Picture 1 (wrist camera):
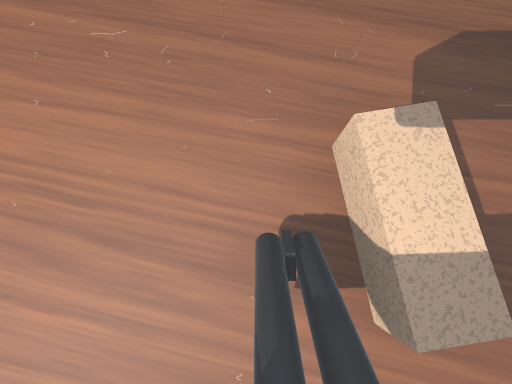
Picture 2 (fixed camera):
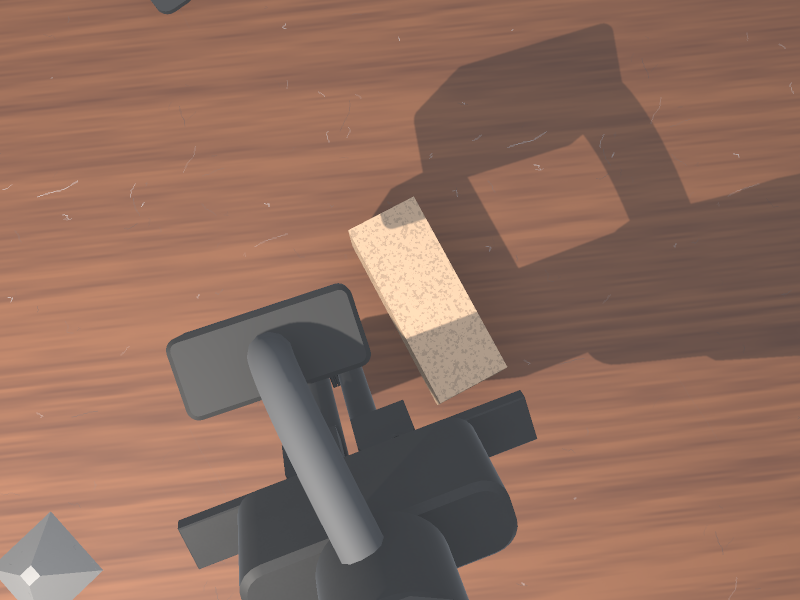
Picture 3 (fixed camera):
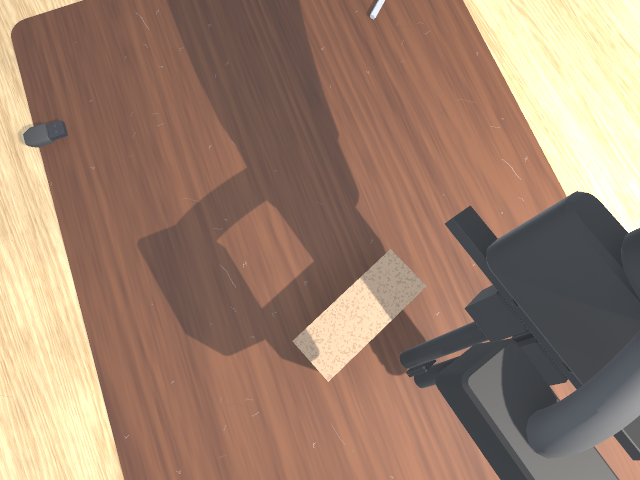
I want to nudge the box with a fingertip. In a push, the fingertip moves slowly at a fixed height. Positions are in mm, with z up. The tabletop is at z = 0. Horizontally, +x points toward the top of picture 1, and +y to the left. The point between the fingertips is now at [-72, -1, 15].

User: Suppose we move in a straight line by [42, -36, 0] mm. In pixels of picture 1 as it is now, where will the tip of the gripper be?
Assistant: [361, 148]

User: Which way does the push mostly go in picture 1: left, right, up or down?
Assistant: up

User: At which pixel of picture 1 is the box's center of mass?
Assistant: [403, 219]

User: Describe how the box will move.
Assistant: It slides, and turns clockwise by about 25° (seen from above).

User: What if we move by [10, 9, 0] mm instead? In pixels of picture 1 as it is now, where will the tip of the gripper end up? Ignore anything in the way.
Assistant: [264, 218]

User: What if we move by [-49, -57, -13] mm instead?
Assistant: [417, 358]

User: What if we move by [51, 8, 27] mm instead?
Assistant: [266, 100]

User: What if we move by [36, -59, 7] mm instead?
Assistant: [425, 156]
